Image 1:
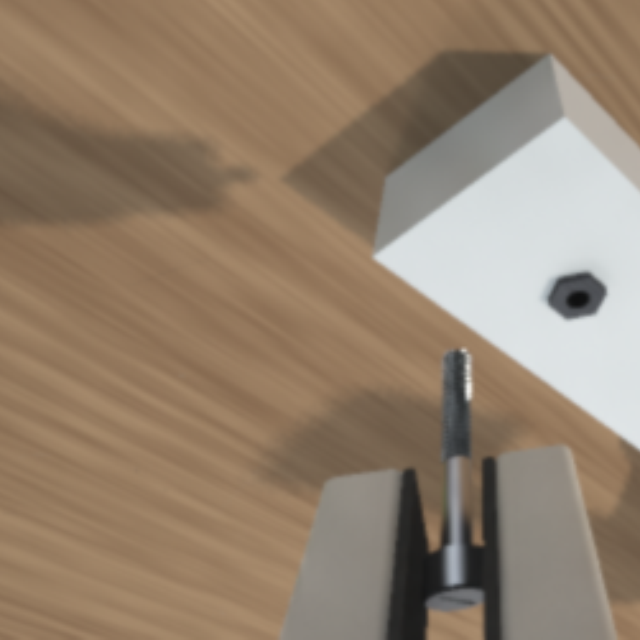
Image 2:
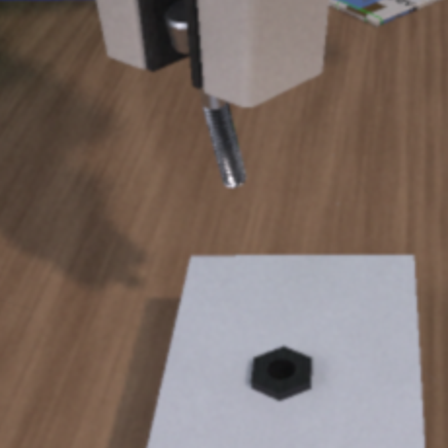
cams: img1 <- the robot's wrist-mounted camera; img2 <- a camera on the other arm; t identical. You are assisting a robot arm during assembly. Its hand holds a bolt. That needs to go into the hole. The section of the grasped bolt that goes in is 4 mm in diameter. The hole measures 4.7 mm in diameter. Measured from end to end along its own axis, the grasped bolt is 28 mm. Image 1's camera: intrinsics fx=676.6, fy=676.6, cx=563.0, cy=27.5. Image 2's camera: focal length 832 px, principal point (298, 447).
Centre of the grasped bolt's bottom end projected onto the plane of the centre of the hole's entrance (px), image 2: (246, 277)
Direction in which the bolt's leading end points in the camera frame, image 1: [-0.13, -0.58, 0.81]
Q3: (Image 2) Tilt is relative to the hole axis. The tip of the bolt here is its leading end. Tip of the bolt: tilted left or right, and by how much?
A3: Right by 6.2°
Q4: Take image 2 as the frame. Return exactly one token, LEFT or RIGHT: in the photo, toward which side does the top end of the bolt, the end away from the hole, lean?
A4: LEFT
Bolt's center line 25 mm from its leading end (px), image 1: (456, 566)
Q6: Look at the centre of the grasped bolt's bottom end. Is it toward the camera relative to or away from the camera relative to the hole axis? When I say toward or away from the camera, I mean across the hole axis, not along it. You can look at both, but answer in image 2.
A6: Away
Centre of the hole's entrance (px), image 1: (578, 299)
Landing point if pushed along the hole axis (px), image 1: (457, 255)
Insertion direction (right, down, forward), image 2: [0.05, 0.65, 0.76]
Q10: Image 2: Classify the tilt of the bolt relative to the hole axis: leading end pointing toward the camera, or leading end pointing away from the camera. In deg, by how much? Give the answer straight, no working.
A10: Away, 6.2°
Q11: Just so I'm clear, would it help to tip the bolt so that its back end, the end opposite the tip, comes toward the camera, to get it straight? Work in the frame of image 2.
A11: No
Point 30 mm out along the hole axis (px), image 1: (608, 467)
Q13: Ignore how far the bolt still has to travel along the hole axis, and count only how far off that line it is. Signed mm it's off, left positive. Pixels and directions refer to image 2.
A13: 4.3 mm
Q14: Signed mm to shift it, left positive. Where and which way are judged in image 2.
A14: -4.3 mm
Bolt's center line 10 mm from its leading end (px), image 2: (221, 126)
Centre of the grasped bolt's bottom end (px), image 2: (234, 180)
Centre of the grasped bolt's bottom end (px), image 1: (456, 355)
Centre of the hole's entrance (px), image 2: (281, 369)
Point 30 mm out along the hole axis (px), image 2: (267, 206)
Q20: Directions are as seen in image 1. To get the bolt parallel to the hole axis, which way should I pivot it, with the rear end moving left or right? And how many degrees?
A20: 0.0°
